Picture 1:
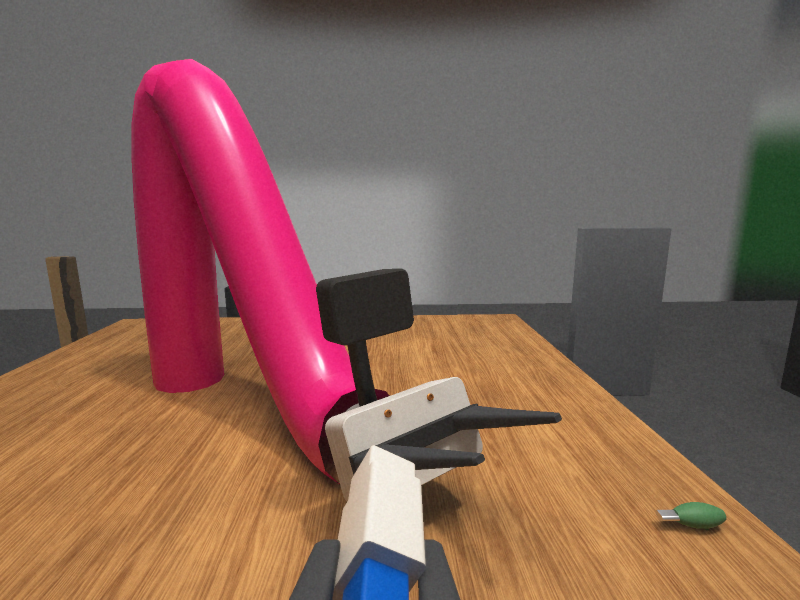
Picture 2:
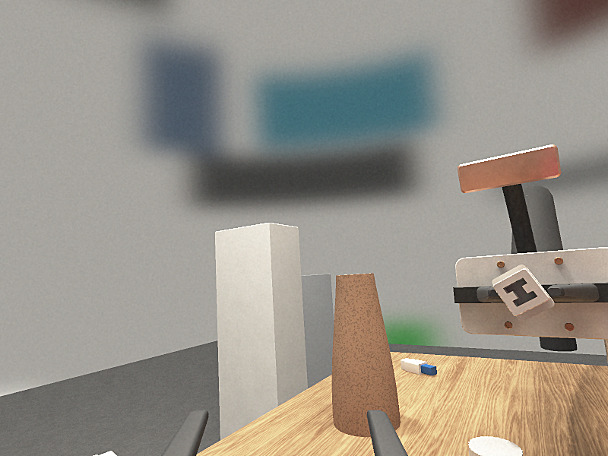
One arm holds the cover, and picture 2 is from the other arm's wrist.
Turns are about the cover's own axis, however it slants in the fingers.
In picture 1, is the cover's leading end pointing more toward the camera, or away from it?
Away

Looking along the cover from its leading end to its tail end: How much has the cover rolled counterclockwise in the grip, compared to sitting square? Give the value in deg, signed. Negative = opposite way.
28

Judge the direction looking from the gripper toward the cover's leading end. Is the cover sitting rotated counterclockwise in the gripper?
No
